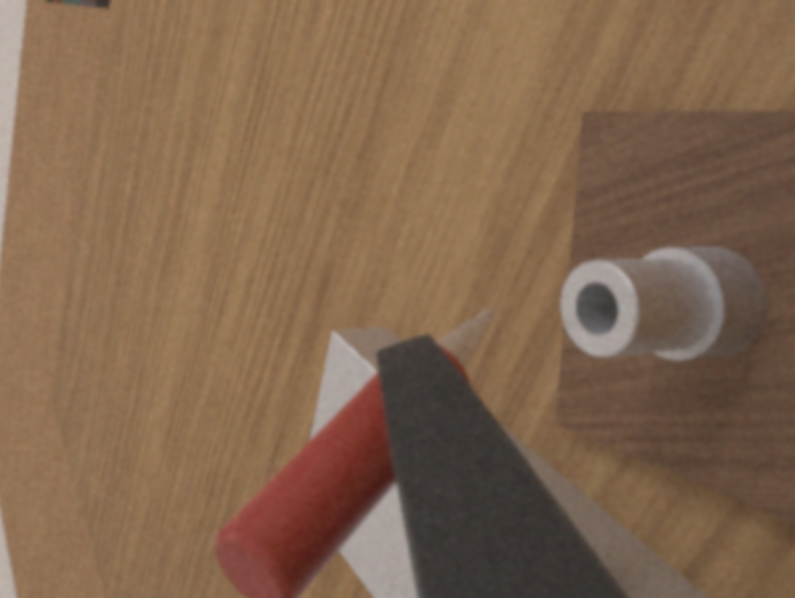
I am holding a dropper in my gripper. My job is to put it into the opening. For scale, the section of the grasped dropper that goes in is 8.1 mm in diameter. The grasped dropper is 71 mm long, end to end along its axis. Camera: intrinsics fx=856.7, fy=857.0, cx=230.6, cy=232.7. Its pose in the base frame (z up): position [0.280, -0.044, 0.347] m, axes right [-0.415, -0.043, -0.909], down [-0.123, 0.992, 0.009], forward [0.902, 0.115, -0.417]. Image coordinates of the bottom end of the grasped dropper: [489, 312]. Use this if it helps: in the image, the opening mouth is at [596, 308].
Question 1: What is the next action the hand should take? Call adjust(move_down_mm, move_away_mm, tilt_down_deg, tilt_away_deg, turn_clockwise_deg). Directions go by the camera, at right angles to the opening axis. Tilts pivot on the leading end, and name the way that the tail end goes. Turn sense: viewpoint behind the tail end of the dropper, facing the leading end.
adjust(0.5, -4.6, -28, 15, 0)
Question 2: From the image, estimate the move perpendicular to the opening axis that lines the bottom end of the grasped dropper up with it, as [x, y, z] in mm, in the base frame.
[-4.6, -0.6, 0.0]
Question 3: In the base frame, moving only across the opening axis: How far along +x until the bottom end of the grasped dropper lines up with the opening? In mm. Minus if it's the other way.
-4.6
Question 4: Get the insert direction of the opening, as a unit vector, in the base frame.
[0.00, 0.00, -1.00]
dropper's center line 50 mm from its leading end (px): [336, 479]
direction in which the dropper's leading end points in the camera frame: [0.65, -0.45, 0.61]
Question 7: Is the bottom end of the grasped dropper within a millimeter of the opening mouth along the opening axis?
no
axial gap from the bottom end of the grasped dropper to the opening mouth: 22.2 mm
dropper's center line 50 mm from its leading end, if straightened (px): [250, 327]
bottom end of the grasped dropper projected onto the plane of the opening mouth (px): [577, 307]
